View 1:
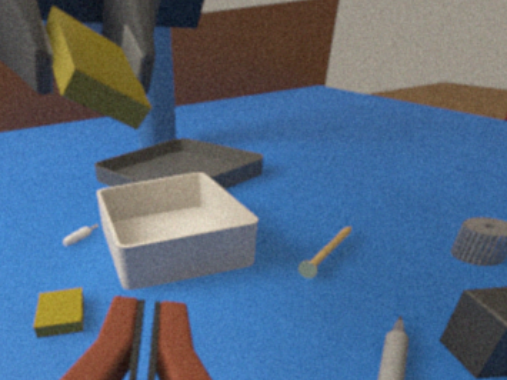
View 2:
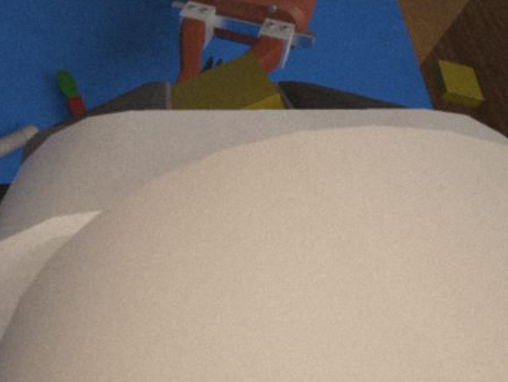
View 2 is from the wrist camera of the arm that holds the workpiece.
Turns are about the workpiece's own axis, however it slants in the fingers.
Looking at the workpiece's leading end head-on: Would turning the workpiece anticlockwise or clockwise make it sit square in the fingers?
anticlockwise
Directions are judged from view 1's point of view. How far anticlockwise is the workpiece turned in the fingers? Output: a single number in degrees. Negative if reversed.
-25
